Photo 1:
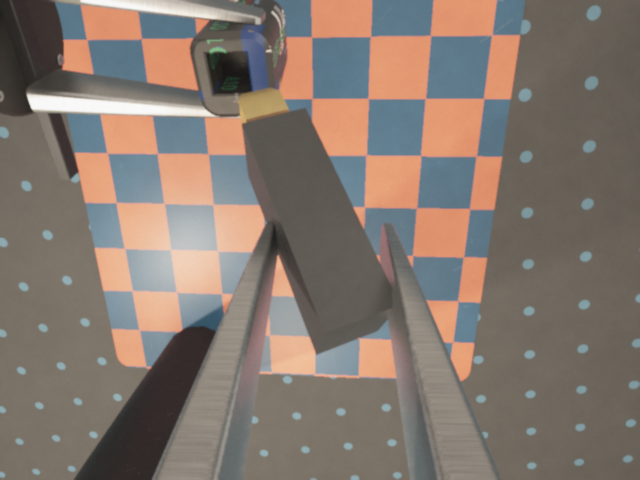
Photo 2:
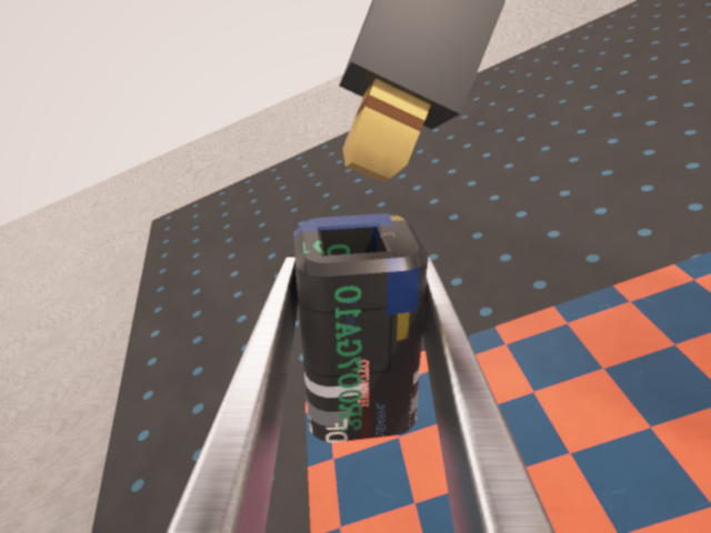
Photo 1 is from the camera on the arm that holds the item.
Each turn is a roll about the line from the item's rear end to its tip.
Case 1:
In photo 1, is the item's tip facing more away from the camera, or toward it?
away
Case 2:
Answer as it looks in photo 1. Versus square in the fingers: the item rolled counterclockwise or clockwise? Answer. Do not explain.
clockwise
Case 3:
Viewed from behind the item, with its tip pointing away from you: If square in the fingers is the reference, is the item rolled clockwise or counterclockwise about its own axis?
clockwise
